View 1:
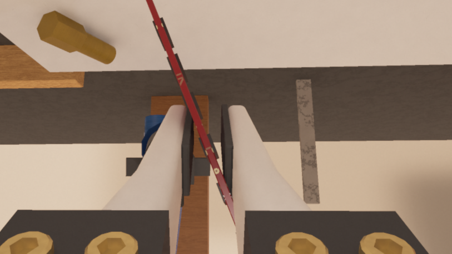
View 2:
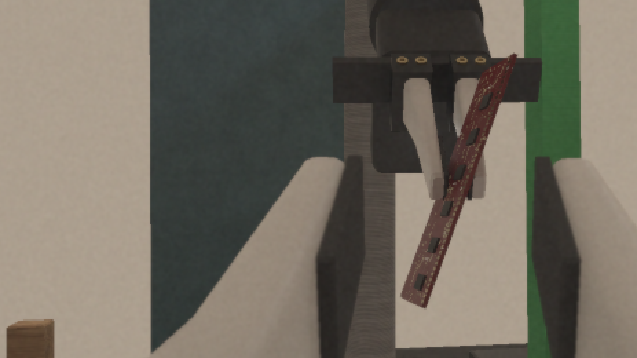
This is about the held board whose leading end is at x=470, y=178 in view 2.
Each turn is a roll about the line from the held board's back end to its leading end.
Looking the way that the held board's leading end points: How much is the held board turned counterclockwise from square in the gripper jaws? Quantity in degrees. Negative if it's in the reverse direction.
+22
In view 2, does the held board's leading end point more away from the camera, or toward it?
toward
